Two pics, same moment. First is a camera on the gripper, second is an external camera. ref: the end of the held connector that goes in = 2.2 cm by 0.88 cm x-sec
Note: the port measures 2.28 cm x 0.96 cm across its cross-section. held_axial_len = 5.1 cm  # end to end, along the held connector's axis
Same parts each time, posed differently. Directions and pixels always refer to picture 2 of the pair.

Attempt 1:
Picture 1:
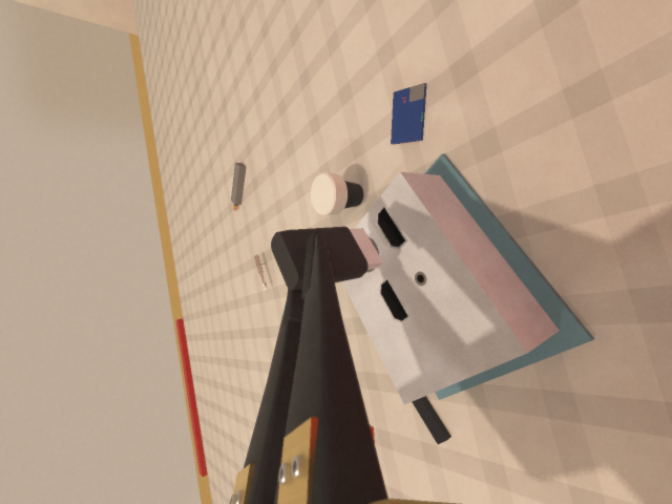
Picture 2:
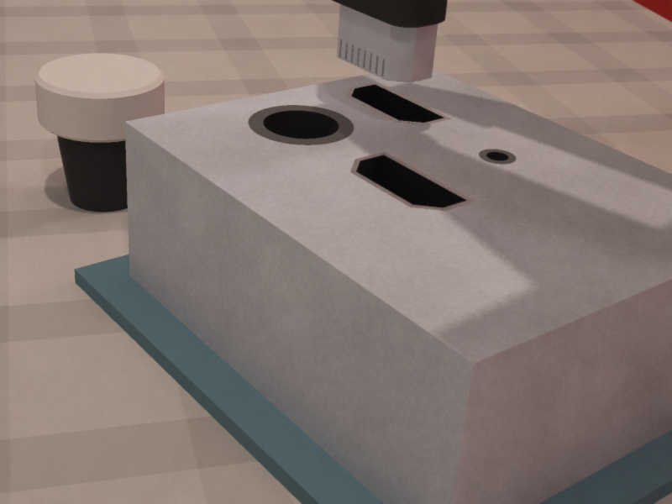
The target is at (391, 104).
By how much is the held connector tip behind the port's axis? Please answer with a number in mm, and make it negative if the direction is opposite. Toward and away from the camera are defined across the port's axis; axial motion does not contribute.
-10.5
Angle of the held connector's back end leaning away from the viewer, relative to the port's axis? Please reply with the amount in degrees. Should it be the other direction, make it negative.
0.0
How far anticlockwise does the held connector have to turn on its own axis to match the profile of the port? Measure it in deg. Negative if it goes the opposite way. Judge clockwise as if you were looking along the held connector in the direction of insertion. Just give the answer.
-0.1

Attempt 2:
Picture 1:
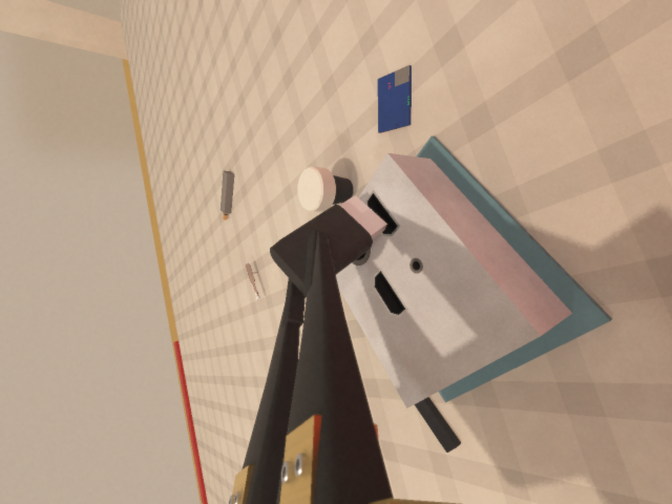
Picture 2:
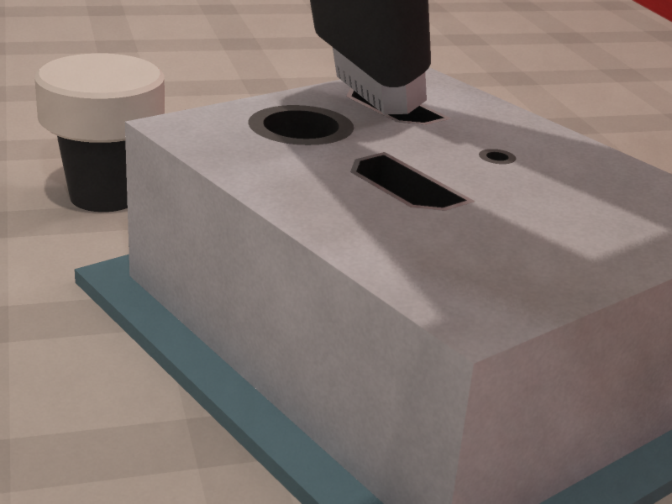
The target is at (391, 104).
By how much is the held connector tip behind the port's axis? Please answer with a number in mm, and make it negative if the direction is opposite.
0.9
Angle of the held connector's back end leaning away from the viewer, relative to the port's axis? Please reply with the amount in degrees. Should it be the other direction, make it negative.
-27.3
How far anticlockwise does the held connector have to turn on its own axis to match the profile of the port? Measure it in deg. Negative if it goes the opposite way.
-1.5

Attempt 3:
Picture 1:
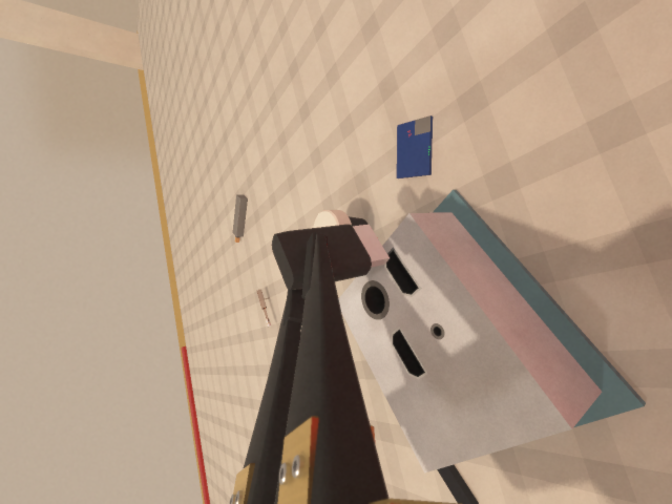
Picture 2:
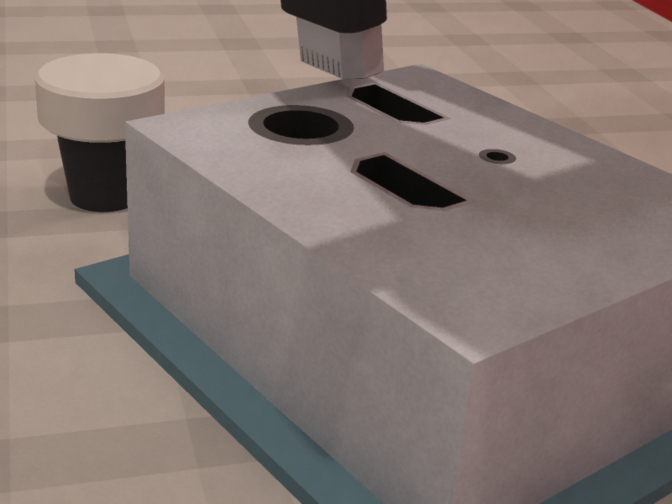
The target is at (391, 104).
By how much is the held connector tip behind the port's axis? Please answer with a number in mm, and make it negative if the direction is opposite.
13.7
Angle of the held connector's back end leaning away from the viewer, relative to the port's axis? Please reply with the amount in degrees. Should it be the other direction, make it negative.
-3.6
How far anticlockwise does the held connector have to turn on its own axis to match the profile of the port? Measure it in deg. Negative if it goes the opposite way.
0.0

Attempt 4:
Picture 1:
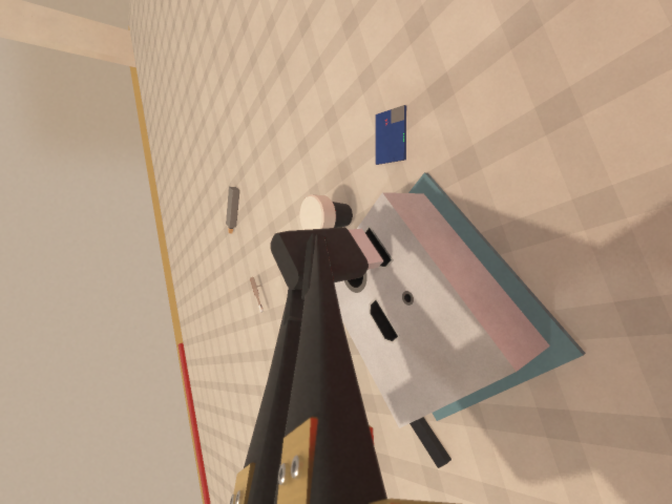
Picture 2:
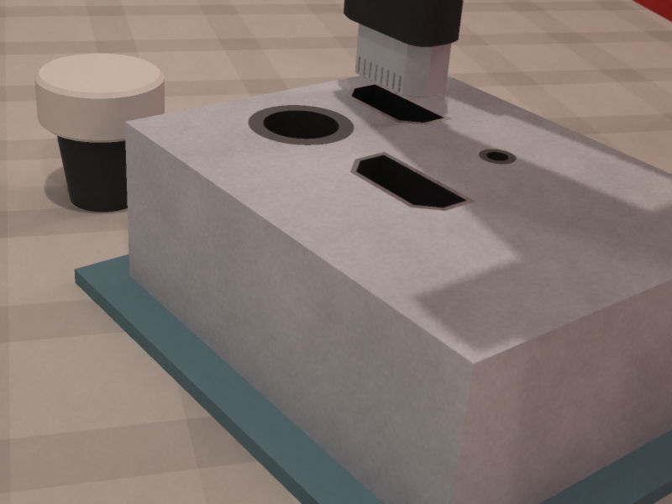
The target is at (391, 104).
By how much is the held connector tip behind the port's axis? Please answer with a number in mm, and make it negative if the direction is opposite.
0.0
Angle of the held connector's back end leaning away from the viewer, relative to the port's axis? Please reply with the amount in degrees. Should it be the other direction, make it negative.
-0.1
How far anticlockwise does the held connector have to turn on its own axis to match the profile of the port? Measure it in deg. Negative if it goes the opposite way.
0.0

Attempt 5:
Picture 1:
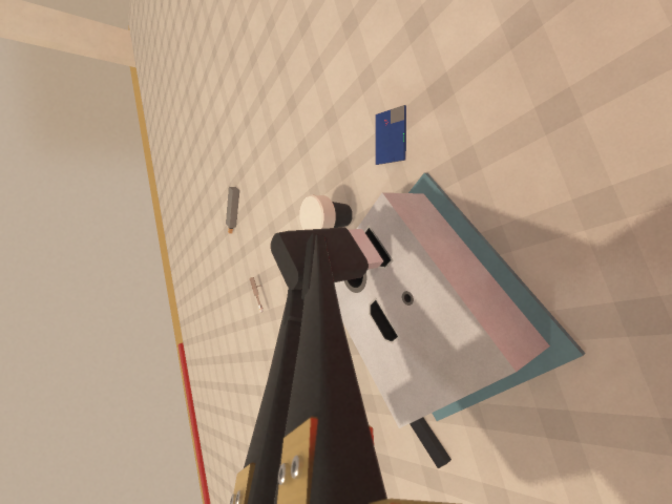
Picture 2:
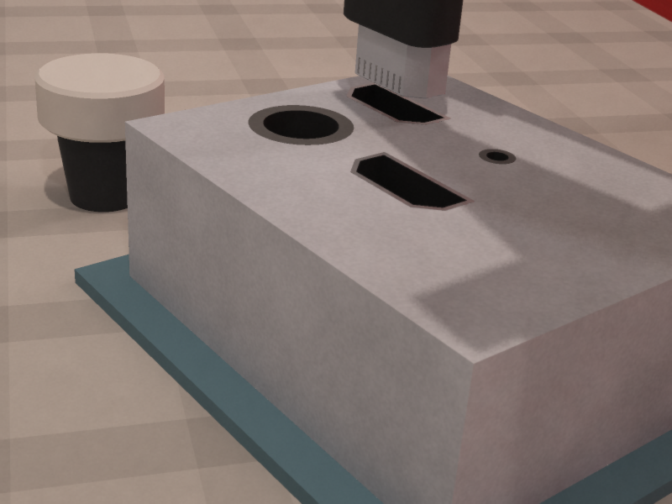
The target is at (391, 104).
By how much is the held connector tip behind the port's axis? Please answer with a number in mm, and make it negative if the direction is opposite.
0.0
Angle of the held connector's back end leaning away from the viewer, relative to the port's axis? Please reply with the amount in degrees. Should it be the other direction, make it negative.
0.0
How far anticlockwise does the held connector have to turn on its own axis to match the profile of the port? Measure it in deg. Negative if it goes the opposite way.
0.0
